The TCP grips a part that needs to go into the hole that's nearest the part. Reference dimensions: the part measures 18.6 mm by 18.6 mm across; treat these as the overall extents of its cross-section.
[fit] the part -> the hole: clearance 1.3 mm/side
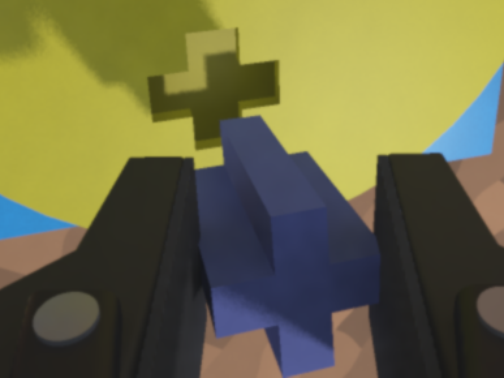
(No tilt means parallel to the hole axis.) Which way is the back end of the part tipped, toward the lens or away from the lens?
Toward the lens
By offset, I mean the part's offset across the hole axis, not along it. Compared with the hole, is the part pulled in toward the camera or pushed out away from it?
Pushed out
